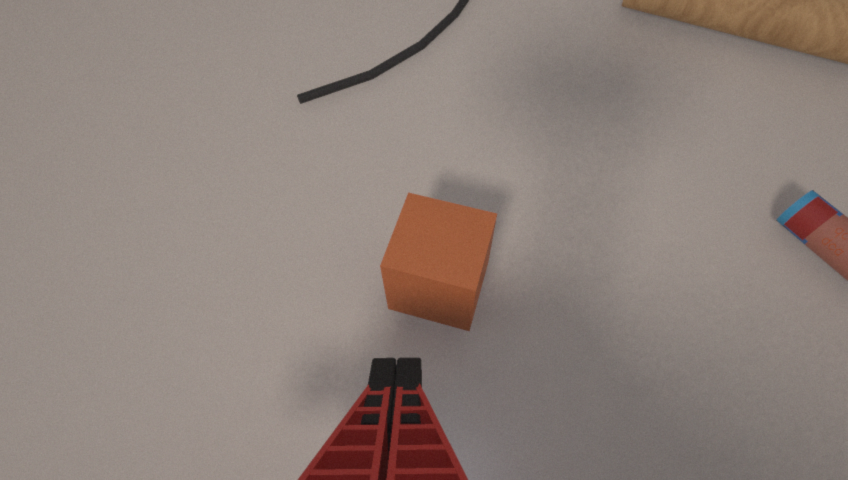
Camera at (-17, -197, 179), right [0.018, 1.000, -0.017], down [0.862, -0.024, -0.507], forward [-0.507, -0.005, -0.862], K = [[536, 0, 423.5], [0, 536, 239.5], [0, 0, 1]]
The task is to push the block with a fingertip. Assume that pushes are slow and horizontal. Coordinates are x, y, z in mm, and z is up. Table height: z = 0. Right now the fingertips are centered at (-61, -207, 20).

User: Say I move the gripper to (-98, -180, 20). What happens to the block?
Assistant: It slides, and turns counterclockwise by about 45° (seen from above).

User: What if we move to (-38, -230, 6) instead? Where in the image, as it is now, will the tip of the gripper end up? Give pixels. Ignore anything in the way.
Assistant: (321, 475)

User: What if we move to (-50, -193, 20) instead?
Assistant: (443, 424)
